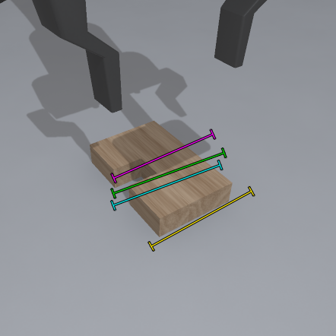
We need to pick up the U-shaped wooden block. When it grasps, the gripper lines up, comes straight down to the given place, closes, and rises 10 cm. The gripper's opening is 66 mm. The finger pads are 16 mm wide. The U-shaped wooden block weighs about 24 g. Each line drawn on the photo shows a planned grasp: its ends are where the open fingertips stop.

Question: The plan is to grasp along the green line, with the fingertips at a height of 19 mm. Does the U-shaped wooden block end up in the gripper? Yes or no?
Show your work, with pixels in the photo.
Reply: Open fingertips: (113, 193) and (224, 152)
Way in: clear.
Between the pads: nothing. They close 6 mm short of it.
Answer: No
